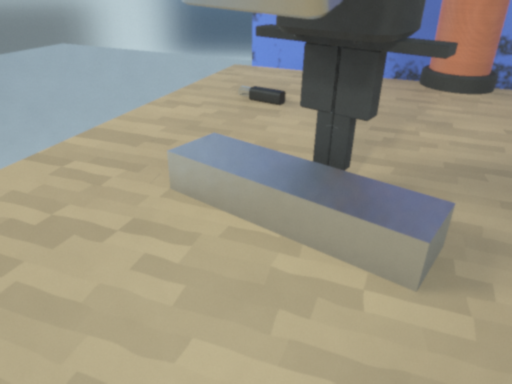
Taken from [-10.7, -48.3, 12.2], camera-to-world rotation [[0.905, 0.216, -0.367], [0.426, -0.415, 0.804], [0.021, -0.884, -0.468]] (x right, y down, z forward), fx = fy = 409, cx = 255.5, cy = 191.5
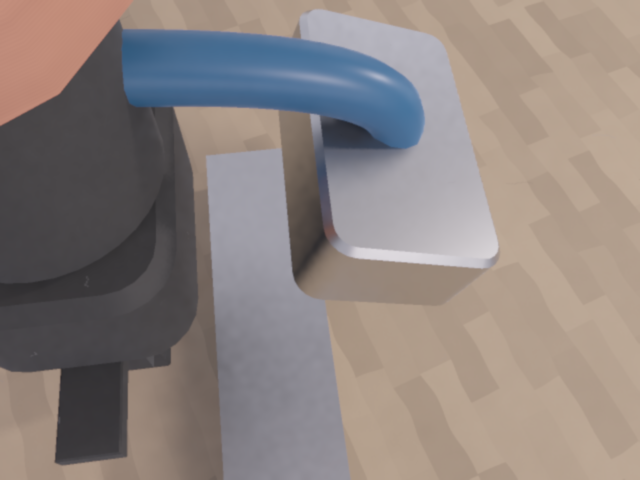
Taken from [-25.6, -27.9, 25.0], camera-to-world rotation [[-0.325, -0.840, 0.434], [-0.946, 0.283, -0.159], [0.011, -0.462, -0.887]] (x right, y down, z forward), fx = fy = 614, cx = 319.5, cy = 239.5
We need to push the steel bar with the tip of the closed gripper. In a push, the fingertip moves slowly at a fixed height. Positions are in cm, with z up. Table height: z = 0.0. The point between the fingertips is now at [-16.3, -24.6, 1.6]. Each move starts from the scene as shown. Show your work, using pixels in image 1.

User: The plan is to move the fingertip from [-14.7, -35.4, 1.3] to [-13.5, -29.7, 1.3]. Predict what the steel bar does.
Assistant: Center of mass: [293, 195]
Path: [296, 272] to [355, 215]
Looking along the push, its line passes 3.7 cm right of the center of mass.
Pushing on the right turns it counterclockwise.
Answer: It slides, and turns counterclockwise by about 15° (seen from above).

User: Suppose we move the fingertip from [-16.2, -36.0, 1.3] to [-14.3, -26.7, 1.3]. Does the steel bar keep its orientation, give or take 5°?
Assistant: Center of mass: [293, 195]
Path: [257, 270] to [354, 188]
Looking along the push, its line passes 2.4 cm right of the center of mass.
Pushing on the right turns it counterclockwise.
Answer: No
